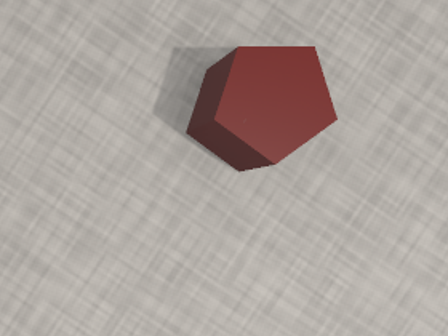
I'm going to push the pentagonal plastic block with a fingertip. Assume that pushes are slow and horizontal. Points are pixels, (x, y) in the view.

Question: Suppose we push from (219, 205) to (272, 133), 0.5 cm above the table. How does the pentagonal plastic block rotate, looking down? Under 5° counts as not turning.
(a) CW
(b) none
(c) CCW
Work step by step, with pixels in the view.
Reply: In the view, it goes mostly up.
The center of mass is at (256, 108). Projected to the push's height, it's at (243, 113).
The push's line passes right of the center of mass.
Pushing up, right of the center of mass, turns it counterclockwise.
Answer: c
